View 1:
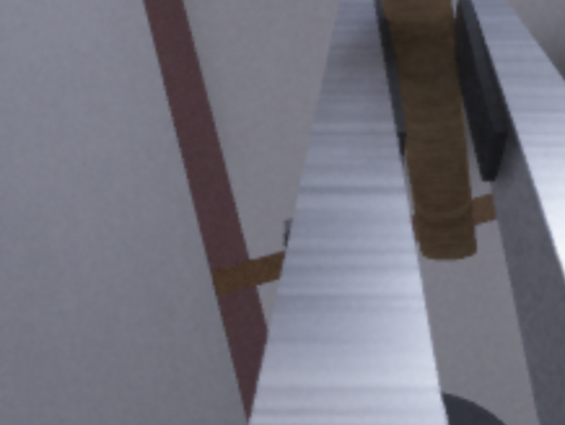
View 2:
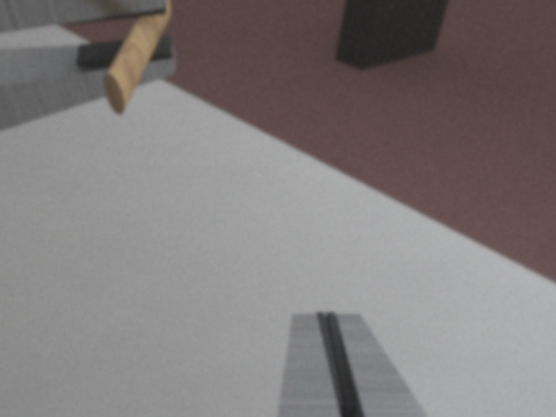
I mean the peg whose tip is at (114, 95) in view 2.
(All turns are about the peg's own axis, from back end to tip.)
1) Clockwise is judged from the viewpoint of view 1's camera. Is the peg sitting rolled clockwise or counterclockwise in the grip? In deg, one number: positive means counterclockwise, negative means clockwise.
-6
